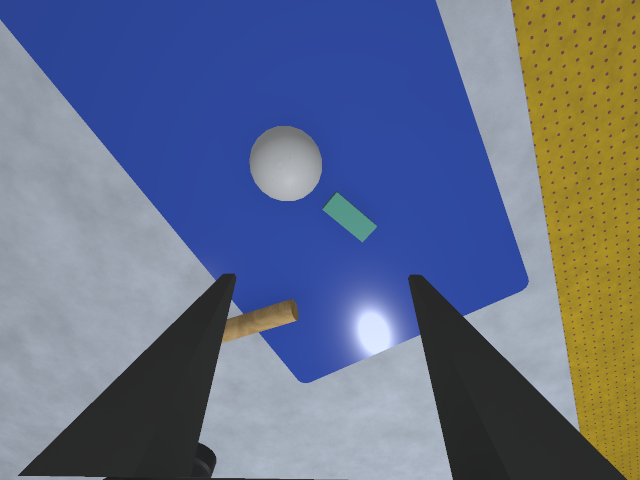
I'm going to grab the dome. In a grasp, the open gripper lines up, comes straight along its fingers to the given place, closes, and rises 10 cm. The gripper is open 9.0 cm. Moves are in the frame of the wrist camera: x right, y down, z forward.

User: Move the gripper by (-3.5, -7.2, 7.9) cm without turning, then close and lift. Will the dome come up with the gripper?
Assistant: No

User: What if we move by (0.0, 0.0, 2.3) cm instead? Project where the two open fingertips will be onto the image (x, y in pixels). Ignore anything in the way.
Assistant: (249, 269) and (394, 270)

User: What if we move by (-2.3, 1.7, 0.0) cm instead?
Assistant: (191, 307) and (364, 308)

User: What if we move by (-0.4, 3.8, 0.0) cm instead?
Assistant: (227, 348) and (400, 350)

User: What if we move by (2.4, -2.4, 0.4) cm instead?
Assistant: (283, 229) and (450, 230)

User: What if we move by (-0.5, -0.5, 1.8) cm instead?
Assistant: (238, 263) and (389, 264)

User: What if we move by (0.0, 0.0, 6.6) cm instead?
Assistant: (265, 262) and (377, 263)

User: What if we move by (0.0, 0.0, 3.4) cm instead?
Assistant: (254, 267) and (389, 268)

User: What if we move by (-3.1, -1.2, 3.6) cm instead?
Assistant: (209, 250) and (342, 250)
